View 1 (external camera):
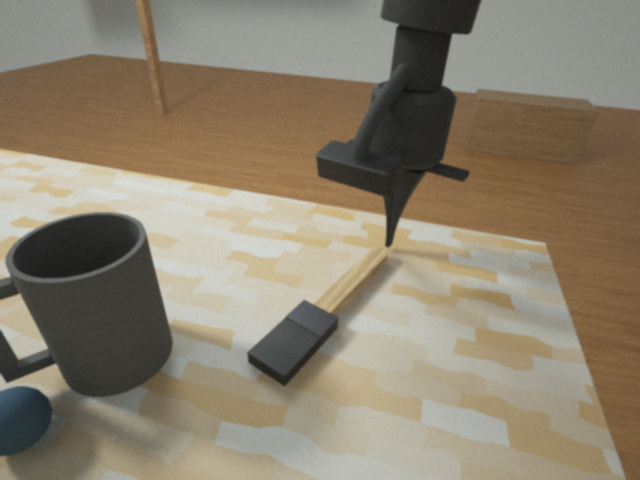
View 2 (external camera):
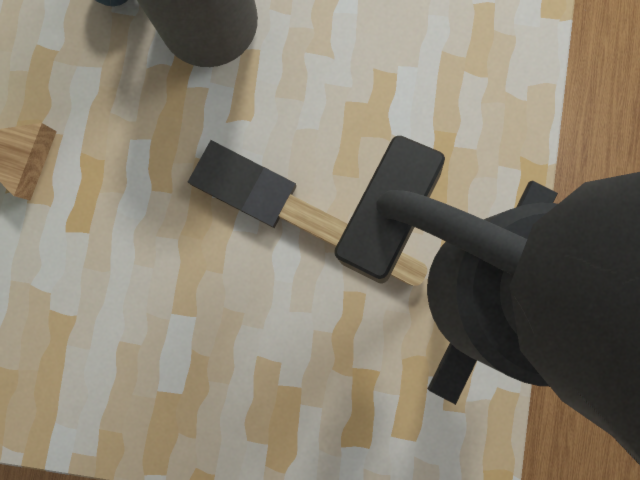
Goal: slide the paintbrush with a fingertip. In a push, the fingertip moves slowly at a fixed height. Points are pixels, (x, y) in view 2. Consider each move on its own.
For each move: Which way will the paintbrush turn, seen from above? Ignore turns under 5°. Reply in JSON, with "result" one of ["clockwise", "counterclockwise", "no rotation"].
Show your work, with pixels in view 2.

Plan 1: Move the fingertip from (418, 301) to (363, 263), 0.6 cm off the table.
Center of mass: (293, 210)
Looking along the push, its line passes 0.3 cm left of the center of mass.
That leaves almost no lever to turn it.
Answer: {"result": "no rotation"}

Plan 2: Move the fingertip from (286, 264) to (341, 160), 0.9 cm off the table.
Center of mass: (293, 210)
Looking along the push, its line passes 1.5 cm right of the center of mass.
Pushing on the right turns it counterclockwise.
Answer: {"result": "counterclockwise"}
